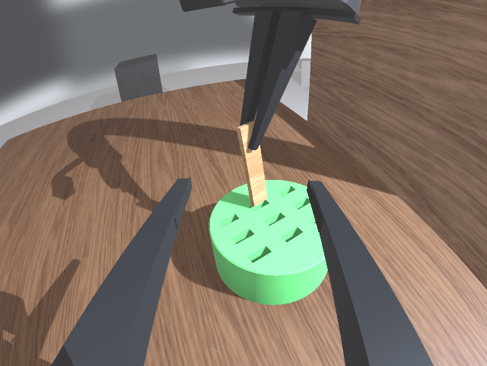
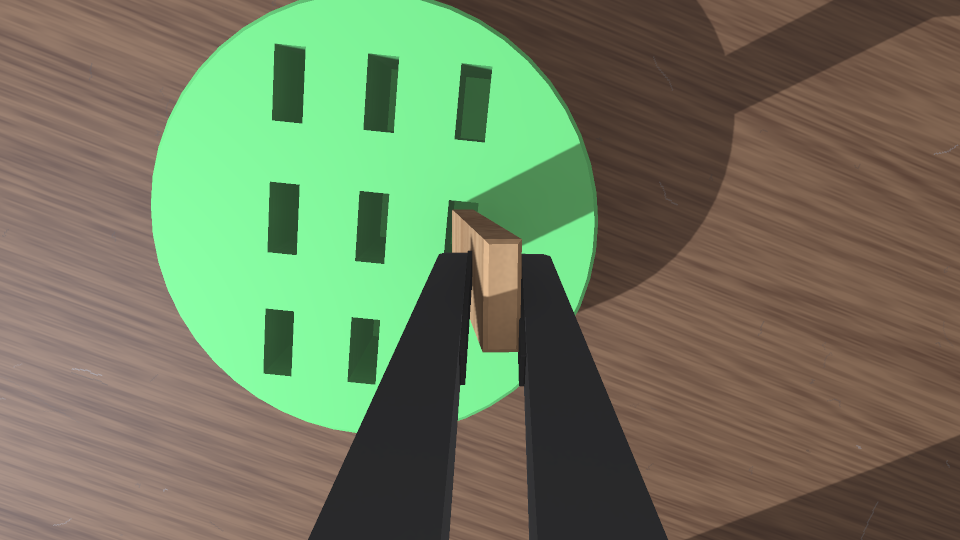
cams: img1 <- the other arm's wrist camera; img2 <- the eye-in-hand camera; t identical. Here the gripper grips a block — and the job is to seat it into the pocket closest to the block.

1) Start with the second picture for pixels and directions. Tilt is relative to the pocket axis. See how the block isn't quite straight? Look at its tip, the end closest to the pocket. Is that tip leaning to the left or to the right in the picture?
Left
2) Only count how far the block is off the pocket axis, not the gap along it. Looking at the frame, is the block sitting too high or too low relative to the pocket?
Too low
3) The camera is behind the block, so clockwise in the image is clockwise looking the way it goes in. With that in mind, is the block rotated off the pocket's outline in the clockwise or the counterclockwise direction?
It's rotated off in the counterclockwise direction.
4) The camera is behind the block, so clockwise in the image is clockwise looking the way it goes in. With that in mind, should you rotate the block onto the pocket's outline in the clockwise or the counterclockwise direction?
Rotate it in the clockwise direction.
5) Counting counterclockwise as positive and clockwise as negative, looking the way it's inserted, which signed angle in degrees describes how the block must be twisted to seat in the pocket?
-5°
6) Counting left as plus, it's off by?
-0.7 mm
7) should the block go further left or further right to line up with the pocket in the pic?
further left
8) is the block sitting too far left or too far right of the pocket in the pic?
too far right
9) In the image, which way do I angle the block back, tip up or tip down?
Tip up
